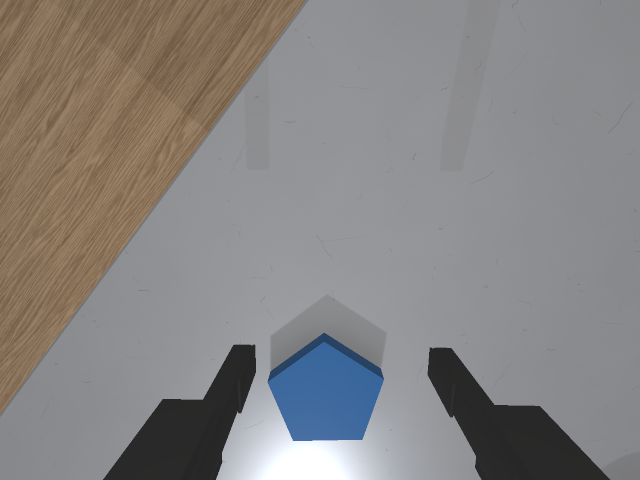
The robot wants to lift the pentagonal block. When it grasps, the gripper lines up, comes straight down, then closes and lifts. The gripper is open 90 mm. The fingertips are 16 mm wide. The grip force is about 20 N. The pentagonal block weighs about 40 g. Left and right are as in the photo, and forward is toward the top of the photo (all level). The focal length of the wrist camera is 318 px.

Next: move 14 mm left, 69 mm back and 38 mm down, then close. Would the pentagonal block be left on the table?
No

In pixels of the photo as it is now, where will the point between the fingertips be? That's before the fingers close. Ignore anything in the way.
(316, 420)
